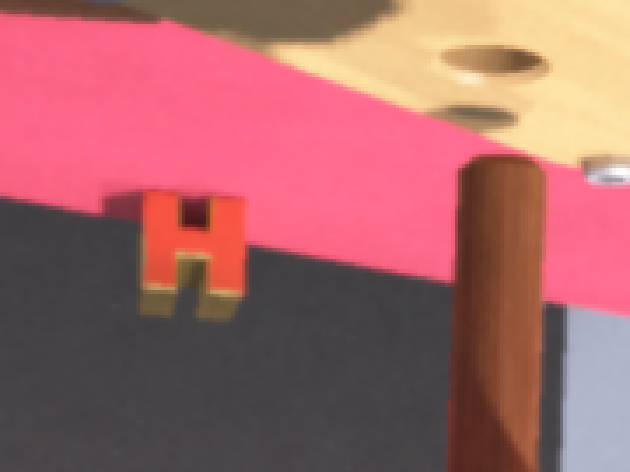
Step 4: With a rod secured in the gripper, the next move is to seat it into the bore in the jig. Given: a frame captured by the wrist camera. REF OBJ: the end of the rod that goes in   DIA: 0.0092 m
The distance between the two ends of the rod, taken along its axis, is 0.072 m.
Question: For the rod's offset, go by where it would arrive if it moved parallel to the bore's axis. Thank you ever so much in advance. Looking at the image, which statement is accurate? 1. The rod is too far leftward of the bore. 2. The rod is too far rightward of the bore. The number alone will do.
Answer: 2
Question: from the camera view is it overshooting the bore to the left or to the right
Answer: to the right
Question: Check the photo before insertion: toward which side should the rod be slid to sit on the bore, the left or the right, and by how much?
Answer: The left, 1.6 mm
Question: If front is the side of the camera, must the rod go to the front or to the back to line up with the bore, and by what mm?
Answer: To the front, 14.3 mm.
